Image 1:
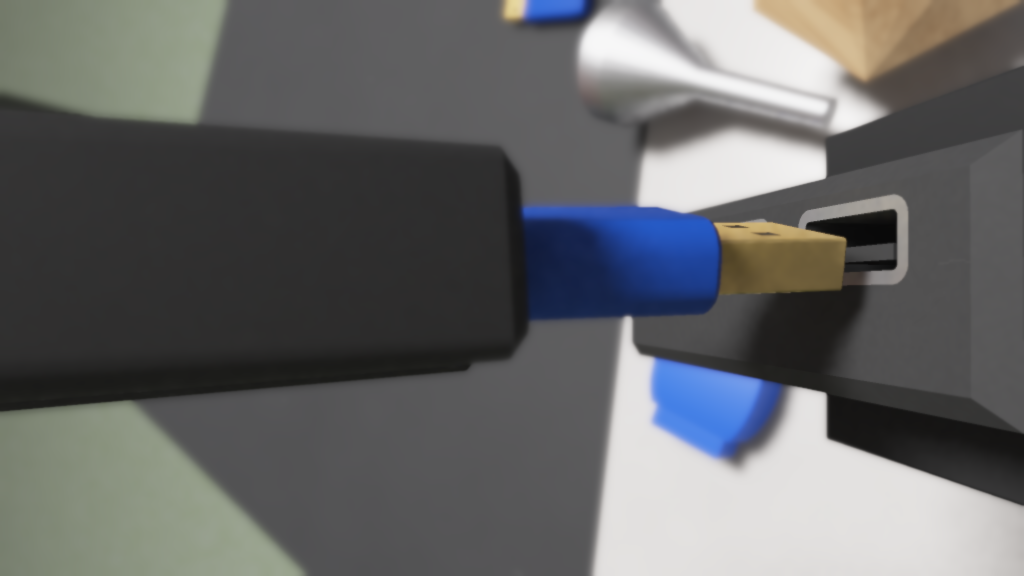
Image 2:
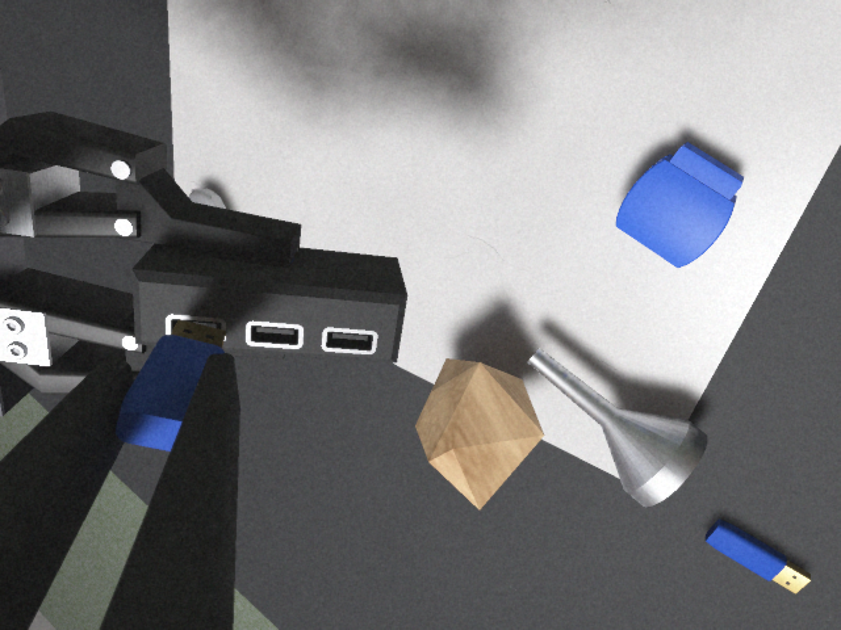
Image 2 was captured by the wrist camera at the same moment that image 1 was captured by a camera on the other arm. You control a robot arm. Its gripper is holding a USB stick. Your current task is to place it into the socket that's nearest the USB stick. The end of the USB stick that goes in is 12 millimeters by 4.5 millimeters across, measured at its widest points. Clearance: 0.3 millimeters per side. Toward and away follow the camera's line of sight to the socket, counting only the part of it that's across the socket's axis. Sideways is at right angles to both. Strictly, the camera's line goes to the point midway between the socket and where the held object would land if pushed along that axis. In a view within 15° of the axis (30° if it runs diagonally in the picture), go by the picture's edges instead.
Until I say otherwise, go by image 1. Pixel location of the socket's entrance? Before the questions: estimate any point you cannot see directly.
[847, 244]
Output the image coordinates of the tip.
[805, 253]
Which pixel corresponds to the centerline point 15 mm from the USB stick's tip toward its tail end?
[650, 257]
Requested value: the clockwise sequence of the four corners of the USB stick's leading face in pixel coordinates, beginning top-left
[771, 222], [849, 238], [843, 291], [768, 267]
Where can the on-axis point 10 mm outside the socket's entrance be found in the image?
[747, 241]
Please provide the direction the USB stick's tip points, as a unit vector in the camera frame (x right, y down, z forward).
[0.98, -0.03, 0.21]
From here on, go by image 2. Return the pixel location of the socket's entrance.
[196, 329]
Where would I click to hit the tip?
[201, 332]
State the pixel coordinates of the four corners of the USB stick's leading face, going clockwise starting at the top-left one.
[178, 318], [227, 330], [222, 345], [174, 333]
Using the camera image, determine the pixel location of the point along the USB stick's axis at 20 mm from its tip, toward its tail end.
[184, 369]
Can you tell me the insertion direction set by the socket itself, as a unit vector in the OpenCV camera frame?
[-0.13, -0.43, 0.90]
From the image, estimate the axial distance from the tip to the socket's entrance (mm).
3.1
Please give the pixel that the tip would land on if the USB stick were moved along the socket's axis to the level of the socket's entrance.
[203, 326]
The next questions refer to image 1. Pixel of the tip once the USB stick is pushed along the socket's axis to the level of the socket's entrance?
[834, 254]
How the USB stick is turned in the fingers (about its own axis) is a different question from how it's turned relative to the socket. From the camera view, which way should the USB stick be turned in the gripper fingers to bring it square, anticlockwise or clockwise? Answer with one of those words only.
anticlockwise
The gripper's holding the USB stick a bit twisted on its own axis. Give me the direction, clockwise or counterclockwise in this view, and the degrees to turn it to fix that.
Counterclockwise, 20°
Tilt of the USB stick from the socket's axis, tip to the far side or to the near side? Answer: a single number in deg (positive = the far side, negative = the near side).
-1
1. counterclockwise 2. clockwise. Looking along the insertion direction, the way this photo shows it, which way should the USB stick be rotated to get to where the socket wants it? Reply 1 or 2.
1
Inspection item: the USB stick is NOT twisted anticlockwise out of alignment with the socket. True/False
True
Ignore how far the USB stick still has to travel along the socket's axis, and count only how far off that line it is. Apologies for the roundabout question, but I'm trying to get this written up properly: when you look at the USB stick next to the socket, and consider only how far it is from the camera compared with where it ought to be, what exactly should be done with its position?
Move it closer to the camera
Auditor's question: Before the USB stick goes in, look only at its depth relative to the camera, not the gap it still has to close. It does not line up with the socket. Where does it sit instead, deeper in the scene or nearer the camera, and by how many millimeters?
Deeper in the scene, 1.8 mm
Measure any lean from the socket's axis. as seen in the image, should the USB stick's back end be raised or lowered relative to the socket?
it should be raised.
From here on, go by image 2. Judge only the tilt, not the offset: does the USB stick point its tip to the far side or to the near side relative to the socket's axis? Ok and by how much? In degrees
2 degrees to the far side
